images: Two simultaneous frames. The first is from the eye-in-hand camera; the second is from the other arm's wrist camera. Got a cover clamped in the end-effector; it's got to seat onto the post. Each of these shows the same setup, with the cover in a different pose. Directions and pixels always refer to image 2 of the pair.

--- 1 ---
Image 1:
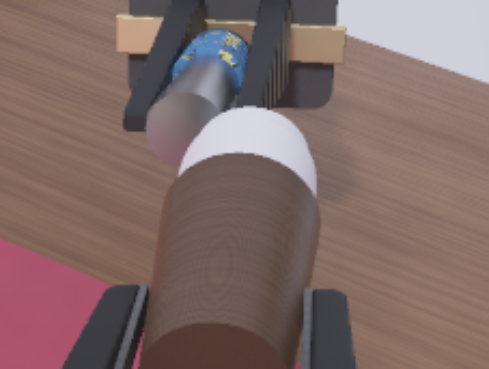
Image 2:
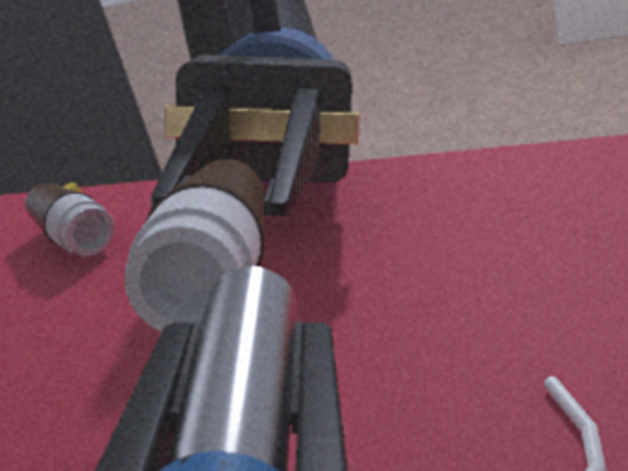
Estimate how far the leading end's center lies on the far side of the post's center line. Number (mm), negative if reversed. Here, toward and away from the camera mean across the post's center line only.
6.2
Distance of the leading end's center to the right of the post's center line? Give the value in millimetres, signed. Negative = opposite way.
-15.0

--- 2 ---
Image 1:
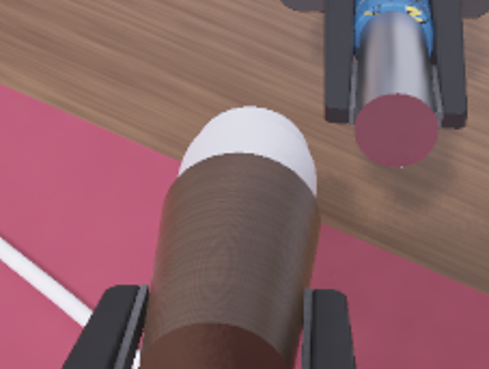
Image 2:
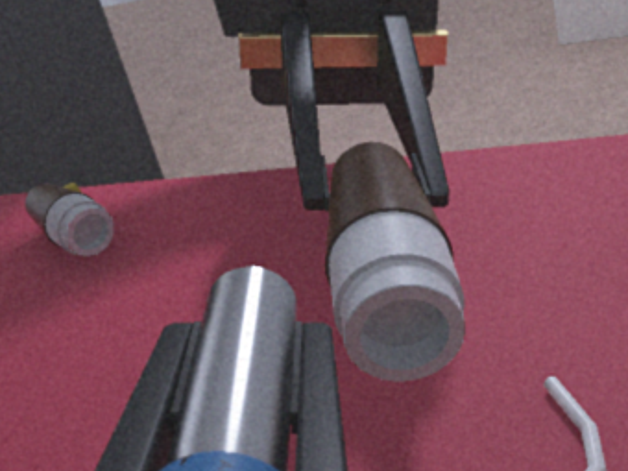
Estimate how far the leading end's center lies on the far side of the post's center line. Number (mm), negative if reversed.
8.4
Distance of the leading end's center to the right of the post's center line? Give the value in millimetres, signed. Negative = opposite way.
30.8

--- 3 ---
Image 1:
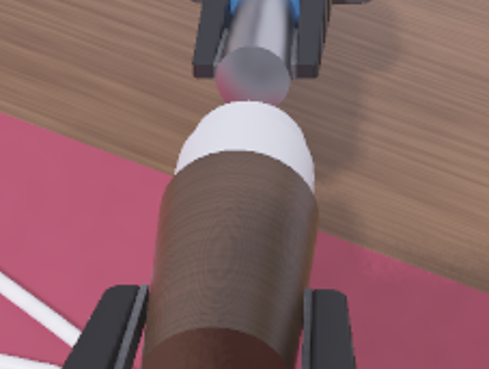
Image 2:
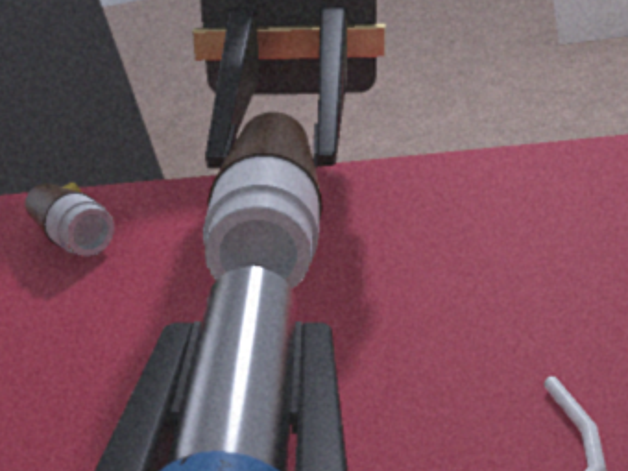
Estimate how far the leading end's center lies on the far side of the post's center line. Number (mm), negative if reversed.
5.1
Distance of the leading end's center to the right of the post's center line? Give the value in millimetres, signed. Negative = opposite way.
-0.3

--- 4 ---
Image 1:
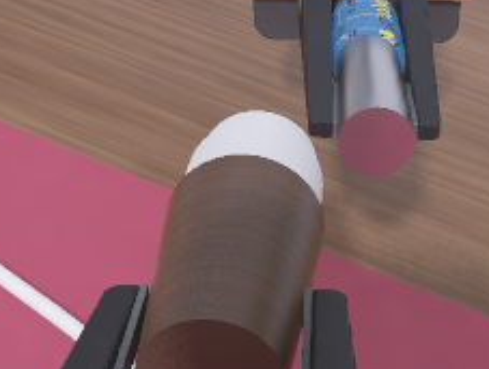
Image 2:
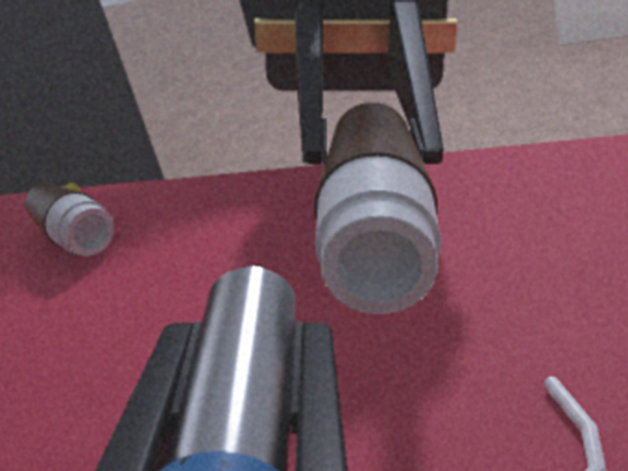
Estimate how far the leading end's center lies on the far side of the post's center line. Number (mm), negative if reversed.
-1.2
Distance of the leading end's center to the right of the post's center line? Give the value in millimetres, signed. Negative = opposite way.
26.2

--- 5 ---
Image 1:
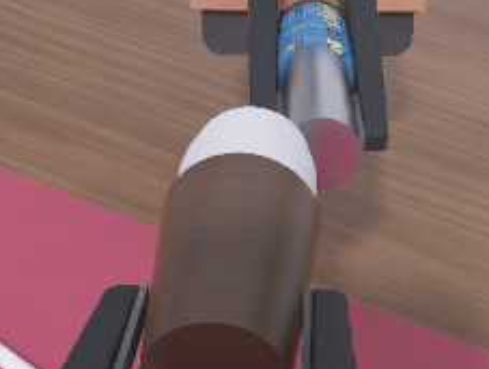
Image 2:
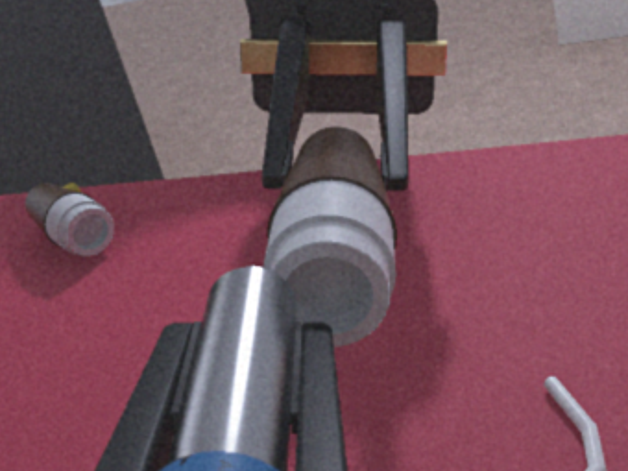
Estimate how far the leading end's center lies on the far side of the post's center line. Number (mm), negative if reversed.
-1.4
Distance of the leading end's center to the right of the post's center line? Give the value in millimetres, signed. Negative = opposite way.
15.1

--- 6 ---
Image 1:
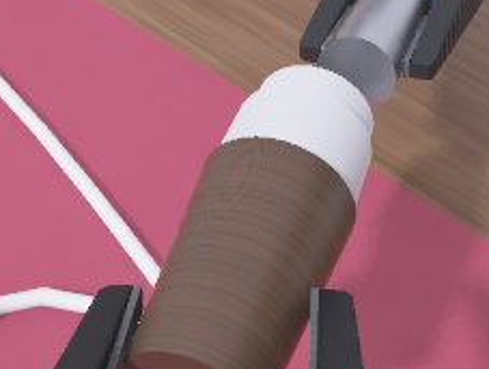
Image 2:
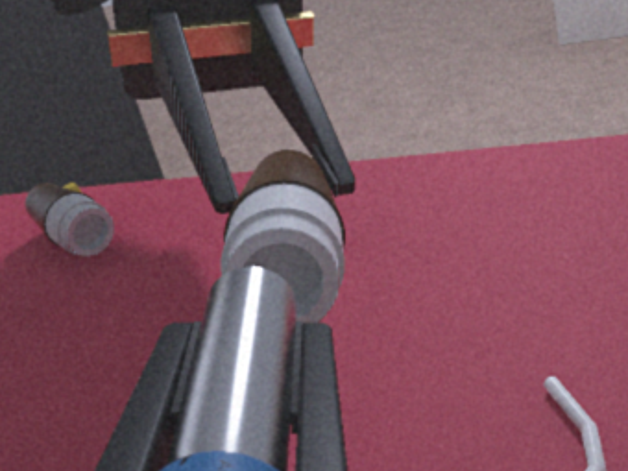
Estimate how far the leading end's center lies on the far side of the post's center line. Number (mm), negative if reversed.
2.7
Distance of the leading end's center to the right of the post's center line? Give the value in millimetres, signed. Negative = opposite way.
5.6
